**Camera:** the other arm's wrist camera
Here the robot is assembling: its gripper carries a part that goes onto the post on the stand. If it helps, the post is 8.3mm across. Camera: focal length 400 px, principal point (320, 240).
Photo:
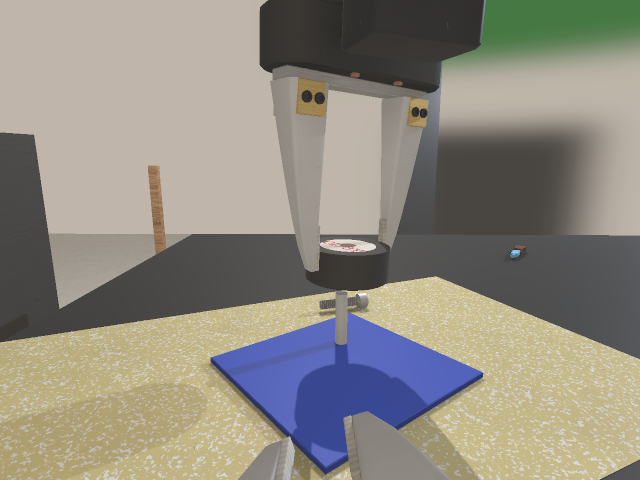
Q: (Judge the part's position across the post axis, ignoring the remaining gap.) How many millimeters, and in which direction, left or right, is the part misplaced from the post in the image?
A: 3.1 mm, right
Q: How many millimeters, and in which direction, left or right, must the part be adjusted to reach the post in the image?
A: 3.1 mm, left
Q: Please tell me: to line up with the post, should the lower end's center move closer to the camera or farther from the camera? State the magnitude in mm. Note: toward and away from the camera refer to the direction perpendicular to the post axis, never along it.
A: farther, 9.4 mm
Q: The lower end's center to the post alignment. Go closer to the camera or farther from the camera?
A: farther
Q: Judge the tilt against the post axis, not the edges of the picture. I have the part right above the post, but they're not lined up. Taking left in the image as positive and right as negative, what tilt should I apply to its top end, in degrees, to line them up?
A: 2°
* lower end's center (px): (346, 277)
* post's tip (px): (341, 293)
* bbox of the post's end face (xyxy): [335, 291, 347, 295]
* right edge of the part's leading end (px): (387, 279)
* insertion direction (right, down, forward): [0.00, 0.98, 0.21]
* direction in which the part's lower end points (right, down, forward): [-0.03, 0.98, 0.21]
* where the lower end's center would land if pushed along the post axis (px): (346, 298)
